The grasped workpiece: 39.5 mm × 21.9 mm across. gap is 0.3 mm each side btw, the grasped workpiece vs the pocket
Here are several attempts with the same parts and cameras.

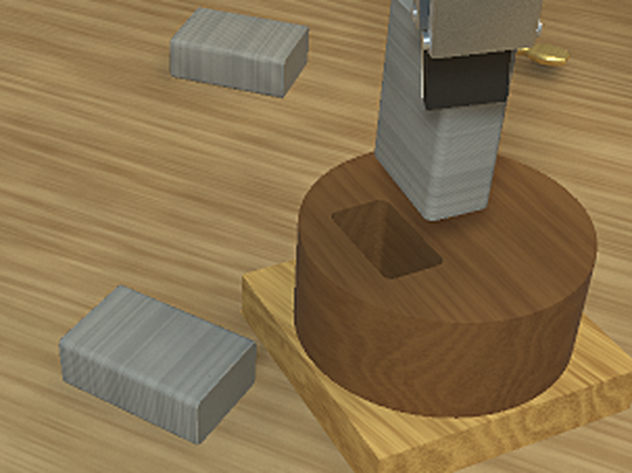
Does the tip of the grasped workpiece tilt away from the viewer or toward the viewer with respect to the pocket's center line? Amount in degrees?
away, 2 degrees
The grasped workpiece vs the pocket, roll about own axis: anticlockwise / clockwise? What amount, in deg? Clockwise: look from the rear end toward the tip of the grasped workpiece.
clockwise, 4 degrees
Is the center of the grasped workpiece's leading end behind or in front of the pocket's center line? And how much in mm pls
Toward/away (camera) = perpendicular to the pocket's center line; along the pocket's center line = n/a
in front, 3 mm
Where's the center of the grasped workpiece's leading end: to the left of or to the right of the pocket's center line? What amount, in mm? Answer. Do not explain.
right, 12 mm
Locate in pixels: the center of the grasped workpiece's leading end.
[429, 179]
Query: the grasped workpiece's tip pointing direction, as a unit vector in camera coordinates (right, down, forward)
[0.02, 0.74, 0.67]

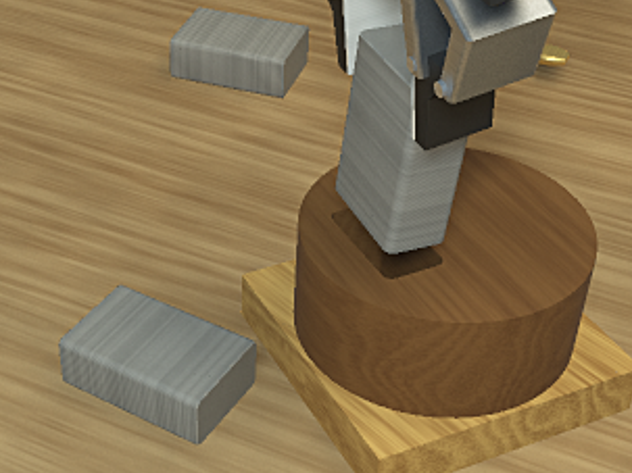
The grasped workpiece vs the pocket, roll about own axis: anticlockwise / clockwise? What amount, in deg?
clockwise, 2 degrees
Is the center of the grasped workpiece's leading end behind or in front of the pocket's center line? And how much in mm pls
0 mm
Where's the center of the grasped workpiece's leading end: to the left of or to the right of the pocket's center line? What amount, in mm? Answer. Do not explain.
0 mm
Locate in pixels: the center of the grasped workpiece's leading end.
[387, 214]
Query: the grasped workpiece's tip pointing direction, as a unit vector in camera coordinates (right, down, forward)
[-0.04, 0.76, 0.65]

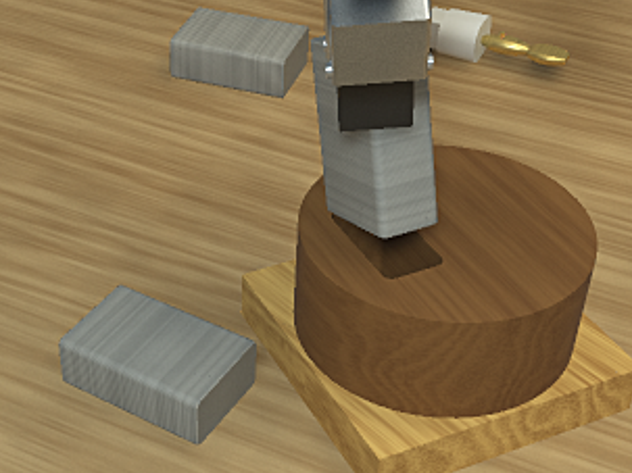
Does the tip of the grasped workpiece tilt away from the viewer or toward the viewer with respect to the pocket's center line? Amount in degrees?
toward, 16 degrees
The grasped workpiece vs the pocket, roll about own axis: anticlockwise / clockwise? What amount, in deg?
0 degrees
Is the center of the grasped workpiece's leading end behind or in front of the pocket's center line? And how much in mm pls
behind, 2 mm
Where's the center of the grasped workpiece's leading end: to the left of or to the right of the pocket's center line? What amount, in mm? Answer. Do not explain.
left, 2 mm
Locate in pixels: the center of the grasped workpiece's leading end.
[380, 216]
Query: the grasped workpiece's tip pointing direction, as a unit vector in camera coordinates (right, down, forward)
[0.14, 0.92, 0.38]

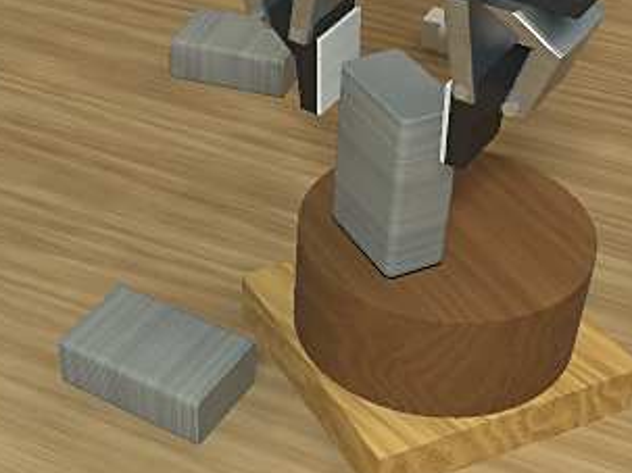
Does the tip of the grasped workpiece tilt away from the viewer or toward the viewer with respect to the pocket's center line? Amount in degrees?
0 degrees
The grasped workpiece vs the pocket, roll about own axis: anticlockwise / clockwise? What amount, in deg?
0 degrees
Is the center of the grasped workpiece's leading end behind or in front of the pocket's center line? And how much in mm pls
0 mm
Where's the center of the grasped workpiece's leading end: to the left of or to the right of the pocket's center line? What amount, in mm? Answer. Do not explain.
0 mm
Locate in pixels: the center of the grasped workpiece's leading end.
[385, 237]
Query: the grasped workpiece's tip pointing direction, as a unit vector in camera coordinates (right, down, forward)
[0.03, 0.76, 0.65]

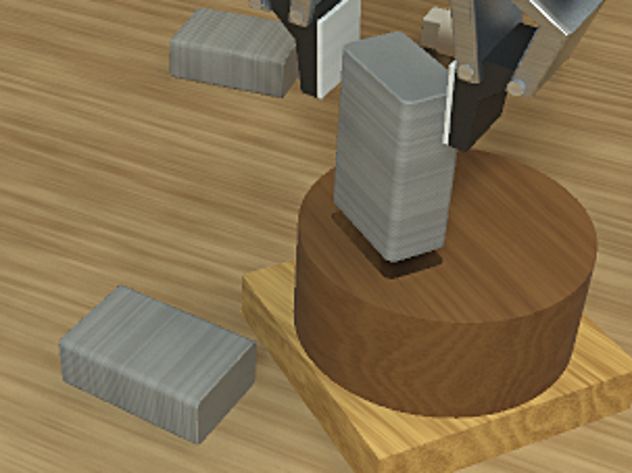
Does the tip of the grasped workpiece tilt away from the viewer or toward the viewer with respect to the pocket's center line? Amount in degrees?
0 degrees
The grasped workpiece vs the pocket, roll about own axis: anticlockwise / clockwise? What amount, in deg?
0 degrees
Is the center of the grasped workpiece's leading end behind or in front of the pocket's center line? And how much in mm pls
0 mm
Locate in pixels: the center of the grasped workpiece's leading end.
[387, 222]
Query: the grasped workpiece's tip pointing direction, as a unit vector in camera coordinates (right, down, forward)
[0.03, 0.76, 0.64]

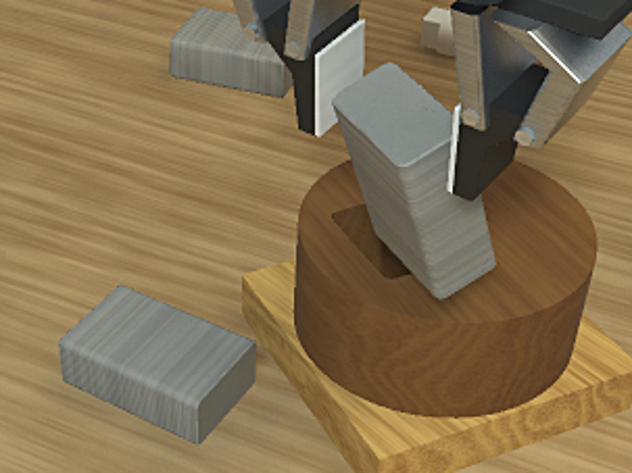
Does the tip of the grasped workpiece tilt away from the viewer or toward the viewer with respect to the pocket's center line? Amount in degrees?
away, 13 degrees
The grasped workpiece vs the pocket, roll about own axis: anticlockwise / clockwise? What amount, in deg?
anticlockwise, 1 degree
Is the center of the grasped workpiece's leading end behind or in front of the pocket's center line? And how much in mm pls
in front, 22 mm
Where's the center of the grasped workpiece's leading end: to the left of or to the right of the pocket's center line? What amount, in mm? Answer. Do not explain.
right, 16 mm
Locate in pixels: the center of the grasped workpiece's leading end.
[433, 247]
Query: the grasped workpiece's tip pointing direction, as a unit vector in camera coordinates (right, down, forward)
[0.33, 0.61, 0.72]

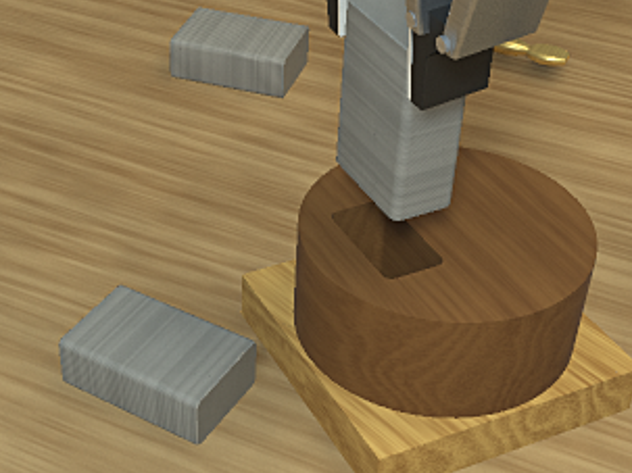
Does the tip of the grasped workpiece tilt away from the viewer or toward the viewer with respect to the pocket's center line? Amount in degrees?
0 degrees
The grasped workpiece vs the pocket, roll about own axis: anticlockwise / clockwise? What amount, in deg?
0 degrees
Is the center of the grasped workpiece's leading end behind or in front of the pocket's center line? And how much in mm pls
0 mm
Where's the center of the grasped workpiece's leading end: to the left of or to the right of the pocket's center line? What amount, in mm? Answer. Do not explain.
0 mm
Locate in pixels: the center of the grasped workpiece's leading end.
[391, 182]
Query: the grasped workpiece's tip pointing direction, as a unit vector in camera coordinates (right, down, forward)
[0.03, 0.76, 0.64]

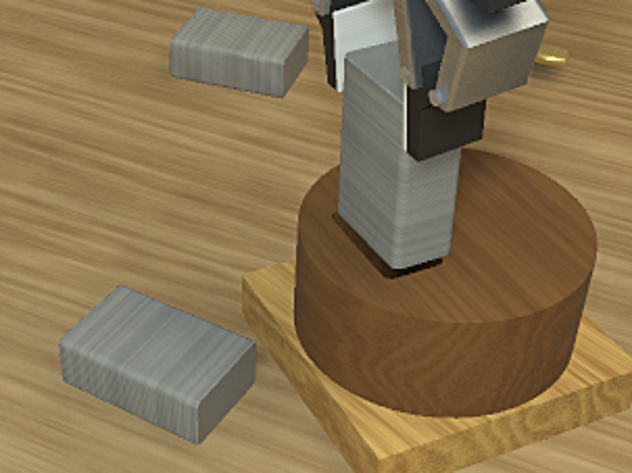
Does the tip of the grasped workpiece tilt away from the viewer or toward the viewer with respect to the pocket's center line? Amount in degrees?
toward, 2 degrees
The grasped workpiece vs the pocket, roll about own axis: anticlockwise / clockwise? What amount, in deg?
0 degrees
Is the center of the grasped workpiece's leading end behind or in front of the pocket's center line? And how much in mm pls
in front, 2 mm
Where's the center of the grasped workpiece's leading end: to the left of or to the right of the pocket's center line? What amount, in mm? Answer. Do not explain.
right, 2 mm
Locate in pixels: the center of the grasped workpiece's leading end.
[392, 232]
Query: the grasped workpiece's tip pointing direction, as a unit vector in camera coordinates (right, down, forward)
[0.05, 0.79, 0.61]
